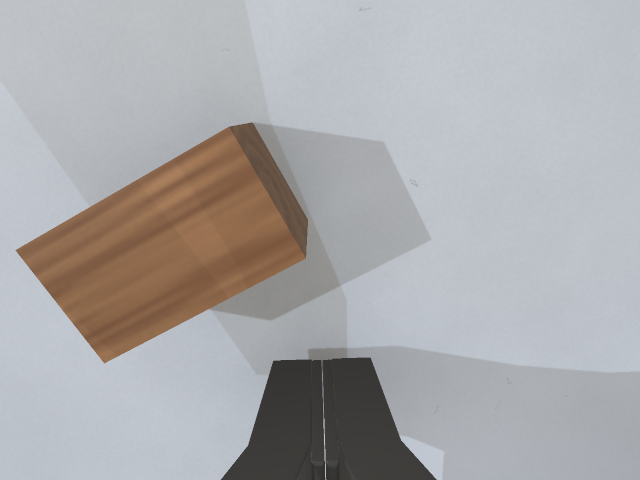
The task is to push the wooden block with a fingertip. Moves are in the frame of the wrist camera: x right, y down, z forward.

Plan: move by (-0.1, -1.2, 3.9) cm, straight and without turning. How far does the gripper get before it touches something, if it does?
About 0.9 cm

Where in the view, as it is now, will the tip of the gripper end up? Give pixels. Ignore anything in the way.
(320, 317)
